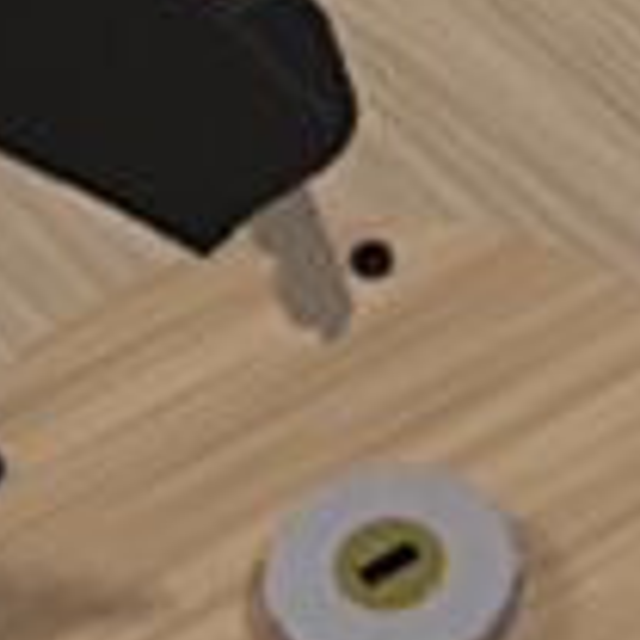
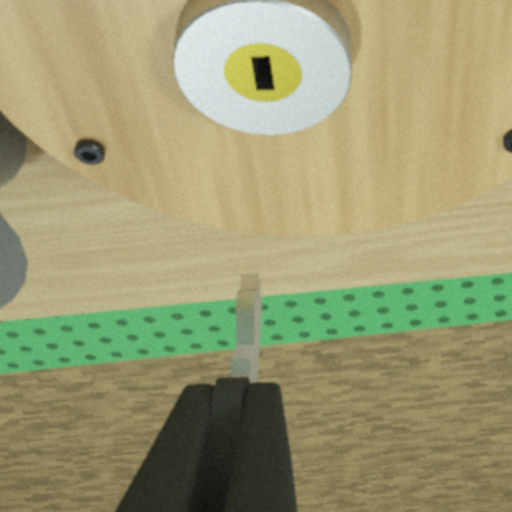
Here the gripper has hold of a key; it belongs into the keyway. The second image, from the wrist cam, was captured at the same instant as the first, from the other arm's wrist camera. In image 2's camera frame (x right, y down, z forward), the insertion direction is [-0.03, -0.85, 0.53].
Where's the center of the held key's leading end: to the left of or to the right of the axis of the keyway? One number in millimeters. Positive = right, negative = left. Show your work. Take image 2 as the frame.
Tip at (251, 278), keyway at (263, 73)
Gap along the axis ≈ 40.4 mm
Pushed straight in, it lands at (263, 73)
Its miss has a component of 0.1 px right
Scale that way ≈ 6.28 px/mm
Offset = 0.1 / 6.28 = 0.0 mm
Final answer: 0.0
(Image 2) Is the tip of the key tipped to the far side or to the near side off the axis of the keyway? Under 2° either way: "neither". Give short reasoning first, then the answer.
Tip at (251, 278)
20 mm back along its center line: (242, 398)
If it were straight, that would be at (243, 405)
The difference has a component of 6.8 px to the near side
At about 3.68 px/mm, that's 6.8 / 3.68 = 1.8 mm
Its back end leans asin(1.8 / 20) = 5° that way, so its tip points to the far side
Final answer: Far side
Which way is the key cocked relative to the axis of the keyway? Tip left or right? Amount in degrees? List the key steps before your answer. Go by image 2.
Tip at (251, 278)
20 mm back along its center line: (242, 398)
If it were straight, that would be at (243, 405)
The difference has a component of 1.5 px left
At about 7.97 px/mm, that's 1.5 / 7.97 = 0.2 mm
Its back end leans asin(0.2 / 20) = 1° that way, so its tip points right
Final answer: 1° right
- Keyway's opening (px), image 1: (389, 564)
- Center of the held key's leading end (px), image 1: (328, 333)
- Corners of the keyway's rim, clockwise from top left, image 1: (354, 570), (409, 539), (423, 557), (368, 589)
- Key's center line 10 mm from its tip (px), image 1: (300, 268)
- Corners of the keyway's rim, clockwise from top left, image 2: (250, 56), (269, 55), (274, 89), (256, 90)
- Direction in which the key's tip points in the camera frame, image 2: [-0.03, -0.79, 0.61]
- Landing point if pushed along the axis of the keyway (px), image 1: (390, 563)
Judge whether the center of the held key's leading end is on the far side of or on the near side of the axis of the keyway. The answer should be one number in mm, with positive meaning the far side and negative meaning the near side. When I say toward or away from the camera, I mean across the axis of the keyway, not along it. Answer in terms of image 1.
0.0
